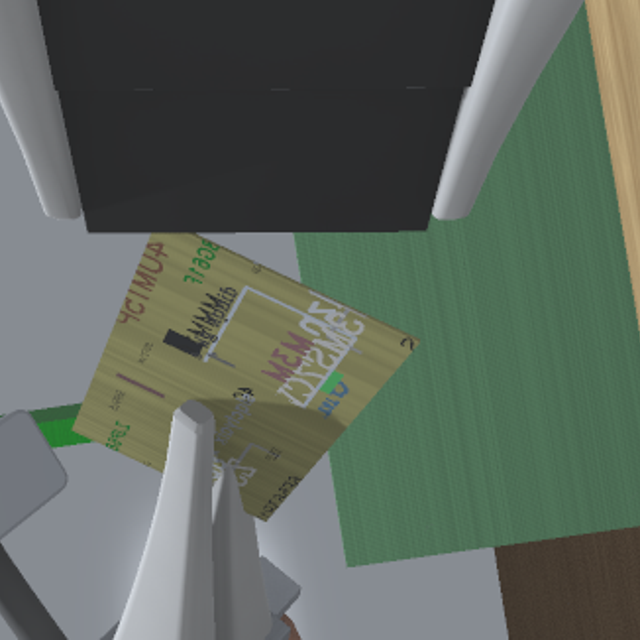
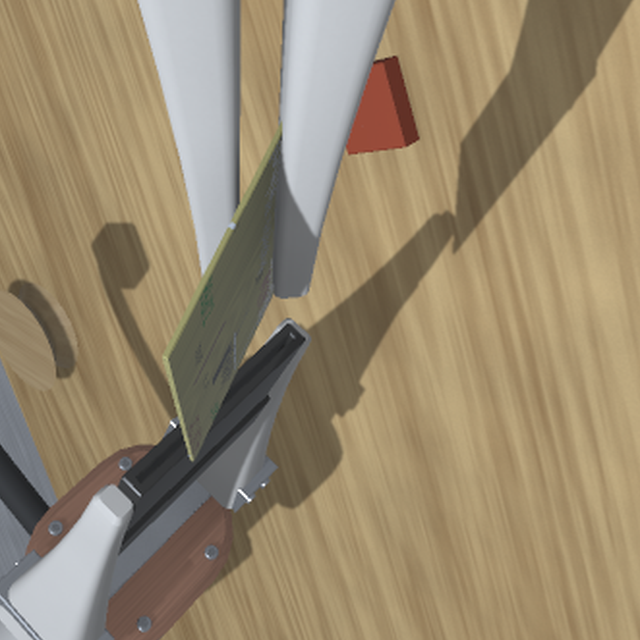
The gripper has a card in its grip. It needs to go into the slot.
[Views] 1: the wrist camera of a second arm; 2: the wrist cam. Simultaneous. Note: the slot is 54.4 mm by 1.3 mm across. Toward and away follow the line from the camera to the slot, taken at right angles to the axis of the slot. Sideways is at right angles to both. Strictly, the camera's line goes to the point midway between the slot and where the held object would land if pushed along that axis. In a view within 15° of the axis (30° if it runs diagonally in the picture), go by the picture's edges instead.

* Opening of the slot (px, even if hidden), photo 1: [256, 219]
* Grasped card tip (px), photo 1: [289, 278]
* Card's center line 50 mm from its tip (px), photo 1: [210, 406]
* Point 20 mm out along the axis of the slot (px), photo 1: [254, 282]
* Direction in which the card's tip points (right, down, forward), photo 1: [0.30, -0.66, -0.69]
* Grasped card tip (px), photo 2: [244, 351]
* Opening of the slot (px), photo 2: [220, 402]
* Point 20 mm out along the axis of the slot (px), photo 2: [243, 366]
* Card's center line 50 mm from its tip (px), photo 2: [248, 275]
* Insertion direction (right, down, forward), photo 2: [-0.22, 0.53, 0.82]
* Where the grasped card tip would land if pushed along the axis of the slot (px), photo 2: [228, 377]
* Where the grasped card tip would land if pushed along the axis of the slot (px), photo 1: [292, 233]
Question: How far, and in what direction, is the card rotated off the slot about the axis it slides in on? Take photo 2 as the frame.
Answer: 19 degrees counterclockwise
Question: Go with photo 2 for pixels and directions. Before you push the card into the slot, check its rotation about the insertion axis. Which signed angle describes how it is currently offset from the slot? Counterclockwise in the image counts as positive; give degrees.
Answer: +19°
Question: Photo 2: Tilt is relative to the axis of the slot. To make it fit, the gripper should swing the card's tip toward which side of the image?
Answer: Left
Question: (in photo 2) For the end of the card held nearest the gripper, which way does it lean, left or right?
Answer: left
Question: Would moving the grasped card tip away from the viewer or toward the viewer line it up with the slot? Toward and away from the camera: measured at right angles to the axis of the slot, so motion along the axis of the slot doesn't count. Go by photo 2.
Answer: Toward
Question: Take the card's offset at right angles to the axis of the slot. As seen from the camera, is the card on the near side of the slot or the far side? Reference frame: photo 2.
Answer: far
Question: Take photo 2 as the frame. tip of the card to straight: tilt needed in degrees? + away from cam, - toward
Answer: -17°
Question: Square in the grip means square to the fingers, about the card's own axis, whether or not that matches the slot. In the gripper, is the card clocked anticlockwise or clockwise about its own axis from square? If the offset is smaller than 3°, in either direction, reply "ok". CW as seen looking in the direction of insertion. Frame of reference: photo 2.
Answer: Clockwise
